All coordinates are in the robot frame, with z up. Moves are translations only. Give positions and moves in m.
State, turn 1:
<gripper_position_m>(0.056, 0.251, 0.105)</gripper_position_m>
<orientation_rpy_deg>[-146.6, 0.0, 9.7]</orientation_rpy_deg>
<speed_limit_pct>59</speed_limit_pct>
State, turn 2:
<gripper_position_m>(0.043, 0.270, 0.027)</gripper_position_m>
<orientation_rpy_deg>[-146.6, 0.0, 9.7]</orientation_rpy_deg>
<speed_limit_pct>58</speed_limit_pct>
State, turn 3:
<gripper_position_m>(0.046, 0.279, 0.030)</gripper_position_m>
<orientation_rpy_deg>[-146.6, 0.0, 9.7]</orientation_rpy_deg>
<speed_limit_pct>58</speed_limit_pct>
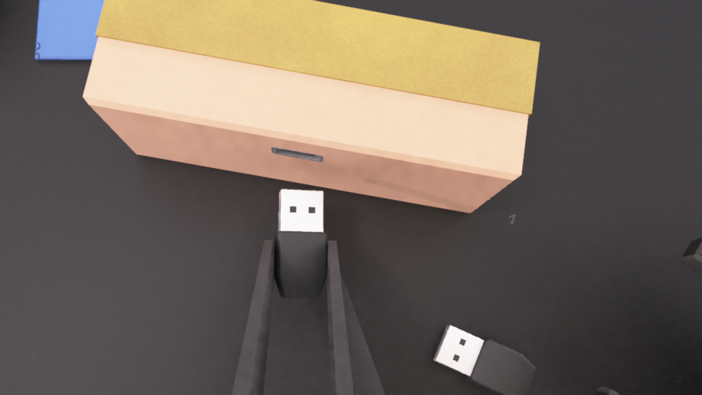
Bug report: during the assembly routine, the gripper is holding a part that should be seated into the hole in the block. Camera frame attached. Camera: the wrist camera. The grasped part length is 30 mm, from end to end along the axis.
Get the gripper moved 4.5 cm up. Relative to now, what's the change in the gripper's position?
(0.000, 0.000, 0.045)
